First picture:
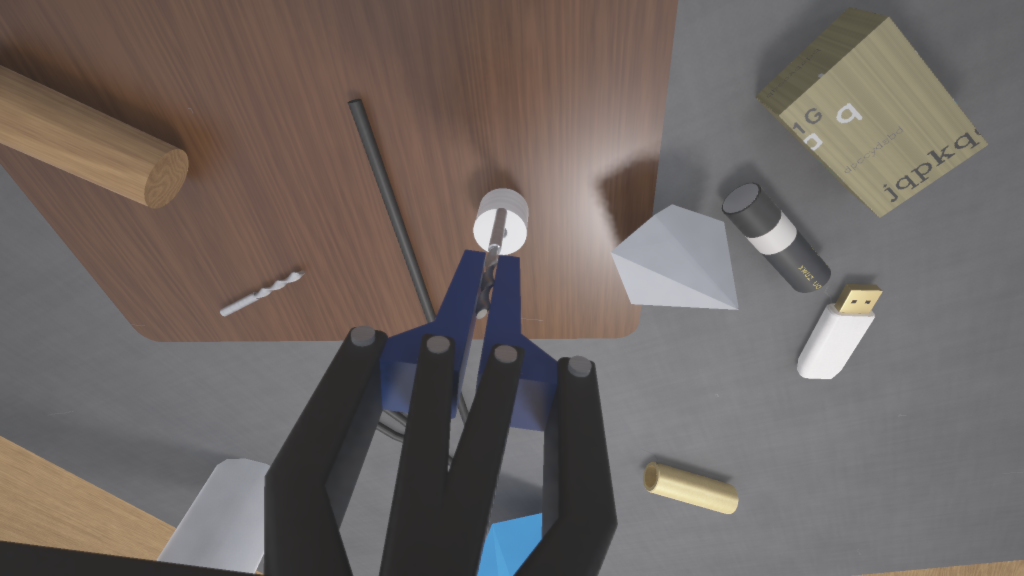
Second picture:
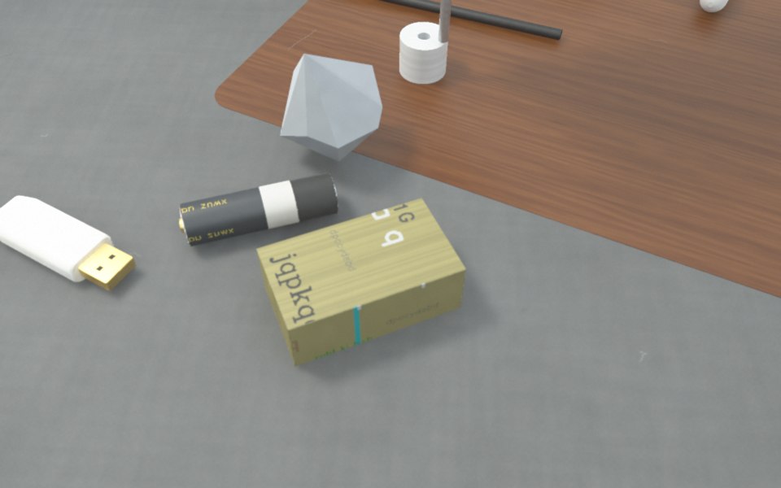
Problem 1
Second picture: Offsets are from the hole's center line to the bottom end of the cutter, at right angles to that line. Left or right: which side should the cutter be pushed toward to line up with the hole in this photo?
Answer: left
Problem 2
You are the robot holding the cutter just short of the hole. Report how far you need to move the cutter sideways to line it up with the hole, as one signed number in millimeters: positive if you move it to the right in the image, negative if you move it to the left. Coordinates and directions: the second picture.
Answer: -8 mm
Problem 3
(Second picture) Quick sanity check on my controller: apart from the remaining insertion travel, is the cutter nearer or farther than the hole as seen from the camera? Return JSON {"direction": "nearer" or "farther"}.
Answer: {"direction": "nearer"}
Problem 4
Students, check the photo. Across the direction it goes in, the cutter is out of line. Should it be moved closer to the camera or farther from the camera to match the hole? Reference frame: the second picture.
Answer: Farther
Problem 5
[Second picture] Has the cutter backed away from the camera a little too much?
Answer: No
